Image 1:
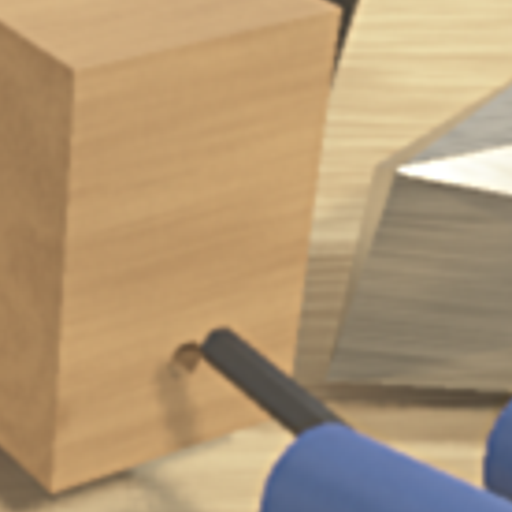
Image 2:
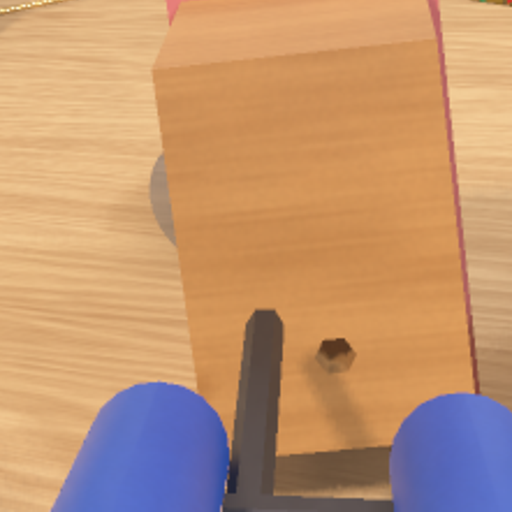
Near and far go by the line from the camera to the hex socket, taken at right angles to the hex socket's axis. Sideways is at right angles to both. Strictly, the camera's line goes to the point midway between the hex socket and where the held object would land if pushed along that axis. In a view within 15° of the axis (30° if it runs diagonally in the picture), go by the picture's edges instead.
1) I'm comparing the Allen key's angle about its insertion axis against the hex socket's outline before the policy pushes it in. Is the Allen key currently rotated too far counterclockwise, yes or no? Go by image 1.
No.

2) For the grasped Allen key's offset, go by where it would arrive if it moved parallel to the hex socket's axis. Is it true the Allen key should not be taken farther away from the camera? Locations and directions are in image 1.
No

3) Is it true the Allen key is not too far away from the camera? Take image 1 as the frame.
Yes

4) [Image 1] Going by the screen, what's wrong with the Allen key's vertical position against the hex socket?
It's high

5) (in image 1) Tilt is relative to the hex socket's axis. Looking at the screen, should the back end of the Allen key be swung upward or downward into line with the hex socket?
upward

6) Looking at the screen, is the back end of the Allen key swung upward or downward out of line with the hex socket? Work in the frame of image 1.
downward
